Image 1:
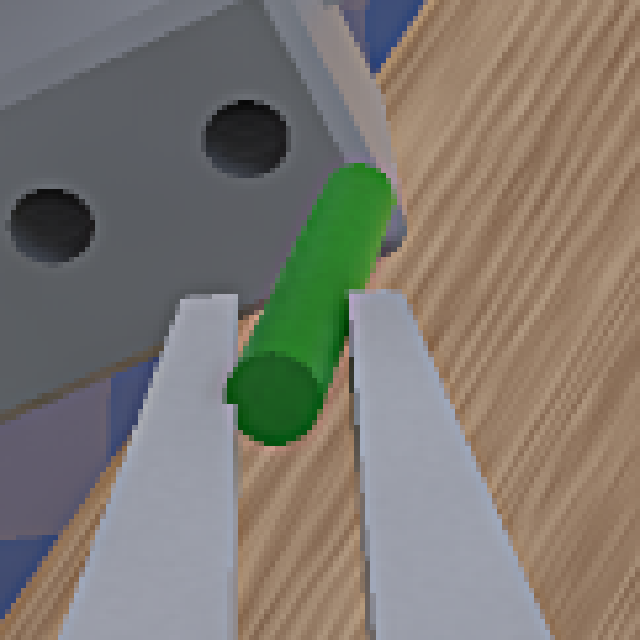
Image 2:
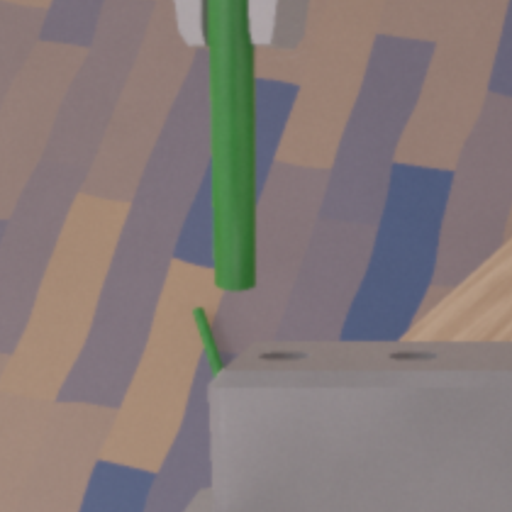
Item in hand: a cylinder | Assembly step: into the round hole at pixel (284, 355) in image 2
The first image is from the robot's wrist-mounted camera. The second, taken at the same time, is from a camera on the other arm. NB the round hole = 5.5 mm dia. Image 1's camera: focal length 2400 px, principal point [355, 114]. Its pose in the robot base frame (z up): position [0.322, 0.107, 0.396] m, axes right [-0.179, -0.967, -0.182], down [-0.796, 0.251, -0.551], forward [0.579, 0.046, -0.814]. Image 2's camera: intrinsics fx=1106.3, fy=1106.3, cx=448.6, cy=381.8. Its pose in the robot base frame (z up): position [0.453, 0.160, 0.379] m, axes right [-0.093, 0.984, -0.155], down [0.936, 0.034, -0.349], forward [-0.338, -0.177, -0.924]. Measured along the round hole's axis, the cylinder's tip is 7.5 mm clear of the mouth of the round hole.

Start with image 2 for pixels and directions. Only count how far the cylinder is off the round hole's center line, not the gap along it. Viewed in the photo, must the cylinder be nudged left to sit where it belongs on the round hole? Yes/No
No
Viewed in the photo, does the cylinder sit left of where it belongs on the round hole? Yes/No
Yes
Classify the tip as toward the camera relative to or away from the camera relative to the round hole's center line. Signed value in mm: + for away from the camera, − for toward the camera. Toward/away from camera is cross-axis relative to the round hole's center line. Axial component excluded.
+4.6
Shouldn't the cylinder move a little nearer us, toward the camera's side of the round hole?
Yes
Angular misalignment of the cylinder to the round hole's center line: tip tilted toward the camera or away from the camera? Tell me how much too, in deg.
away, 15°
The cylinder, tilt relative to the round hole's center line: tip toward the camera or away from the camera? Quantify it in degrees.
away, 15°
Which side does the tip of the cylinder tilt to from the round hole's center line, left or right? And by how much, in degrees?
left, 1°
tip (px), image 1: [358, 199]
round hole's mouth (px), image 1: [246, 139]
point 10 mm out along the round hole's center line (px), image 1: [249, 206]
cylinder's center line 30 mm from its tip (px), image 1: [295, 347]
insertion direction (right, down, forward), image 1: [-0.06, -0.40, 0.92]
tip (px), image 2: [235, 283]
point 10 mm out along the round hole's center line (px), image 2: [282, 263]
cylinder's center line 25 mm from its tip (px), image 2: [232, 50]
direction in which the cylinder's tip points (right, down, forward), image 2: [-0.07, 0.91, 0.42]
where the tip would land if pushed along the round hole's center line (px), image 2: [238, 350]
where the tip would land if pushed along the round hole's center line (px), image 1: [351, 149]
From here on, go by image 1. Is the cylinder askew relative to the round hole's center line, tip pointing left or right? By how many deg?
right, 9°
